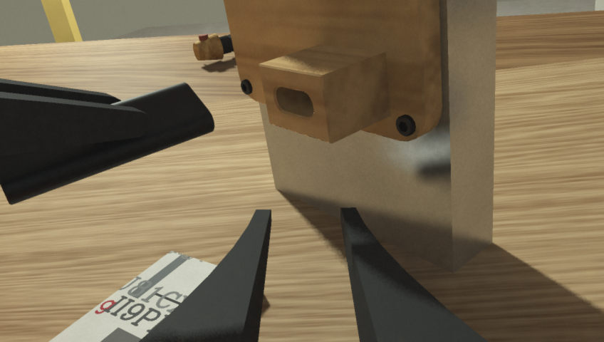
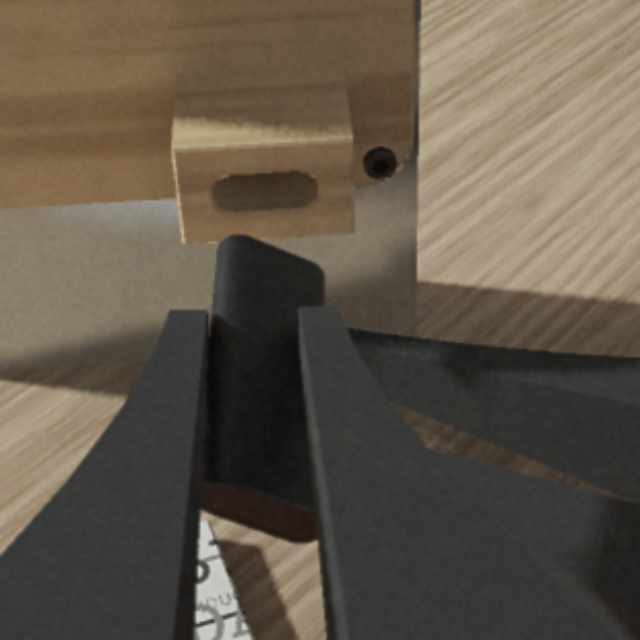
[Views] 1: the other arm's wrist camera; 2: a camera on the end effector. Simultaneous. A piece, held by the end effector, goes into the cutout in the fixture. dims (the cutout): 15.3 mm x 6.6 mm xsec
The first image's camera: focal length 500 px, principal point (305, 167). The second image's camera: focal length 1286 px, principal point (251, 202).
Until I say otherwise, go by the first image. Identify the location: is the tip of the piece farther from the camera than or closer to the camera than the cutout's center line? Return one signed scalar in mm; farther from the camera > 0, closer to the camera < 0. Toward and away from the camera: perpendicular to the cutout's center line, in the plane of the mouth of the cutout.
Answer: -3.0
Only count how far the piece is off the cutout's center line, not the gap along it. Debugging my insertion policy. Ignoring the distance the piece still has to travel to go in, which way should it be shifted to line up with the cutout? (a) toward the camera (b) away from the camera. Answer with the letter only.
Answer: b
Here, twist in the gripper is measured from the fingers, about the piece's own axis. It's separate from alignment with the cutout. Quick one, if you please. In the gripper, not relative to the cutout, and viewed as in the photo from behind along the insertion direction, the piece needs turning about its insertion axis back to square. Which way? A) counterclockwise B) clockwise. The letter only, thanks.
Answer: A
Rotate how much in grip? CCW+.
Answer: +27°
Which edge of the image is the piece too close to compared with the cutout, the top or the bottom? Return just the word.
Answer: top
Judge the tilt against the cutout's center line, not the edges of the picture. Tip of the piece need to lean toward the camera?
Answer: No
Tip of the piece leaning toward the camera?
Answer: Yes
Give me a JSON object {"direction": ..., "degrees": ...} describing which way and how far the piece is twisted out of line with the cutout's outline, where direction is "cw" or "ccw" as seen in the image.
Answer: {"direction": "cw", "degrees": 29}
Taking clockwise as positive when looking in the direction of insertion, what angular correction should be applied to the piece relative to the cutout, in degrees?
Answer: -29°
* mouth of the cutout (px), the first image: (292, 102)
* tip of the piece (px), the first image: (198, 106)
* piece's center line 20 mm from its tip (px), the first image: (107, 136)
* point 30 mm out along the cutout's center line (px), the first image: (185, 144)
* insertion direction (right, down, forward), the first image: [0.77, -0.37, 0.52]
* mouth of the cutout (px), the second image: (265, 194)
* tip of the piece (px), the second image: (271, 263)
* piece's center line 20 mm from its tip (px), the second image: (267, 374)
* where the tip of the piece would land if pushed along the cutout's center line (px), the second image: (266, 152)
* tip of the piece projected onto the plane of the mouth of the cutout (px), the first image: (289, 74)
